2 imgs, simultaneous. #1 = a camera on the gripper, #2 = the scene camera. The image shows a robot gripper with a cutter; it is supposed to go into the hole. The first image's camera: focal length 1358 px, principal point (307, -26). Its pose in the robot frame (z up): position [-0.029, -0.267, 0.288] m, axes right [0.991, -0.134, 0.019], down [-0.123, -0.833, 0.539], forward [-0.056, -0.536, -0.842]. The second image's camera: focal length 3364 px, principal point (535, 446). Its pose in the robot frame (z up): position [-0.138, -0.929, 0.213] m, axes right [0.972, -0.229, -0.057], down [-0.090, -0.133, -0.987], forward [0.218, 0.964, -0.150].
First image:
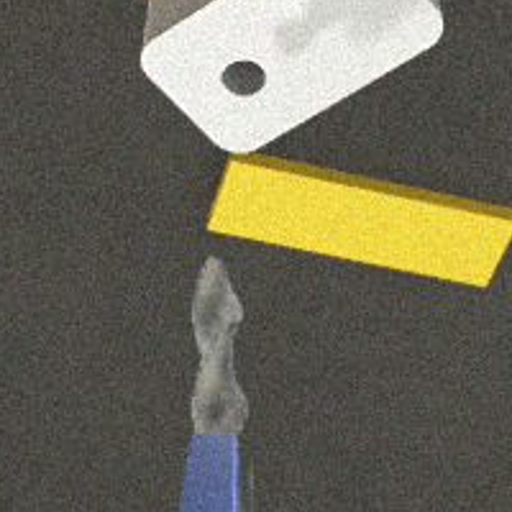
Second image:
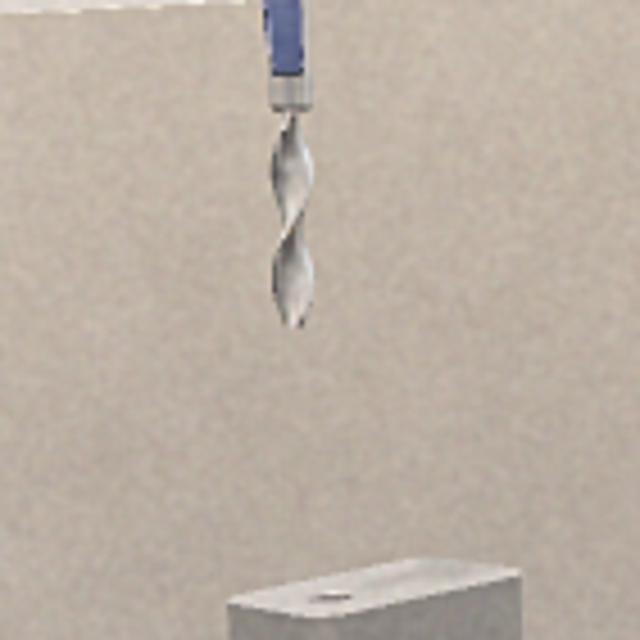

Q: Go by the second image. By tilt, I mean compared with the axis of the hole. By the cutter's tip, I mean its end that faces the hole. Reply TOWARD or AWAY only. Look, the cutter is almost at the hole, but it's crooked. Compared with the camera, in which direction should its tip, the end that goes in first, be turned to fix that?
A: AWAY
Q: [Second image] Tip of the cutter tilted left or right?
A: Left
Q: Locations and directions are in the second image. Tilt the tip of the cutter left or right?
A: Right
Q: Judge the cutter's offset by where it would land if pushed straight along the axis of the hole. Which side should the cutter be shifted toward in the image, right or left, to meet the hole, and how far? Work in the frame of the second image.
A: Right, 3 mm
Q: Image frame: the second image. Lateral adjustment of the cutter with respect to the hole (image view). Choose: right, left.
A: Right
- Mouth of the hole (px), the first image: (243, 79)
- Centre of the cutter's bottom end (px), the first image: (217, 275)
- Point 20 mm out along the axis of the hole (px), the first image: (241, 158)
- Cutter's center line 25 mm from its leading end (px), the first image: (220, 409)
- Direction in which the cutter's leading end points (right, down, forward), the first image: [-0.08, -0.44, 0.89]
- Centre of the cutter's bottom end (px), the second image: (293, 326)
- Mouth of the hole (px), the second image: (329, 597)
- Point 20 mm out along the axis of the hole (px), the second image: (321, 476)
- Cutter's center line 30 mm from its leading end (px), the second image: (291, 139)
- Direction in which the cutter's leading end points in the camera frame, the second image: [0.01, 1.00, 0.04]
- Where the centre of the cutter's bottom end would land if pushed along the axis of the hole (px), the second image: (312, 598)
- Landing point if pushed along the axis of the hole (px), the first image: (226, 79)
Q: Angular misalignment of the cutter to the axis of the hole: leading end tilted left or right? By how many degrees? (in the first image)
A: Left, 3°
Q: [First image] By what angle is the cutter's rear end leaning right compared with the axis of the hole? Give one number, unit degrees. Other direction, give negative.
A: 3
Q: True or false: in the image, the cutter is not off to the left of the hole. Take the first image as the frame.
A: False
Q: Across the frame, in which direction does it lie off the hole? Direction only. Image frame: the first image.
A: left
